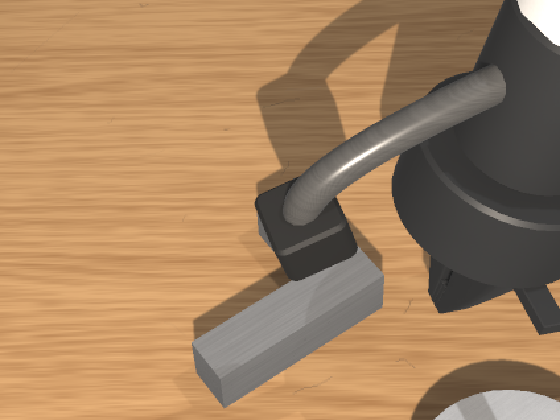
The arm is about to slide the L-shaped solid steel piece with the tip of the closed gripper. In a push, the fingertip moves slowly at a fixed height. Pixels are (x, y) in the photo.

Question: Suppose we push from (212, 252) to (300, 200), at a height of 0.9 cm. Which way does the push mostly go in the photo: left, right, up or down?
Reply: right

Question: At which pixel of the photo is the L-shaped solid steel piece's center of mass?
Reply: (295, 294)

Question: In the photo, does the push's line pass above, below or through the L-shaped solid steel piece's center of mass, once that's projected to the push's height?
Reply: Above it

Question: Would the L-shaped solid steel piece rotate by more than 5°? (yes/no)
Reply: yes
